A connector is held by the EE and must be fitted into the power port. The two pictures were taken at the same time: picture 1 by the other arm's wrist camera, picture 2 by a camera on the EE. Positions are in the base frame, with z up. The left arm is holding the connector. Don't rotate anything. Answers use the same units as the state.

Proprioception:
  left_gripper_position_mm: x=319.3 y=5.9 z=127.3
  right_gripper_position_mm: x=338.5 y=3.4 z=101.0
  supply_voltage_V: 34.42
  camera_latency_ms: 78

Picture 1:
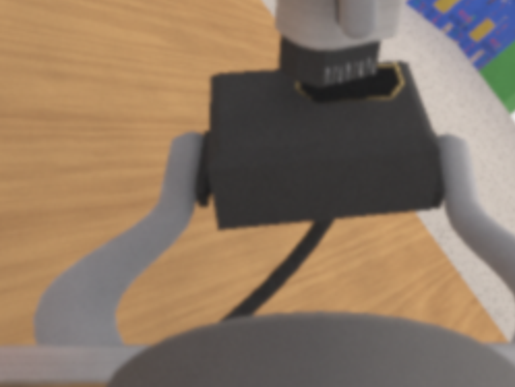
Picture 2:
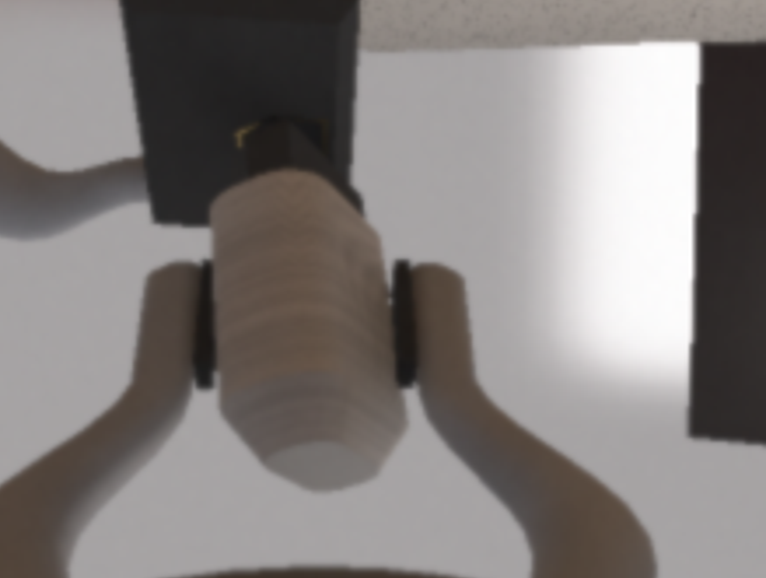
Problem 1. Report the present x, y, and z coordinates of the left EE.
x=319.3 y=5.9 z=127.3
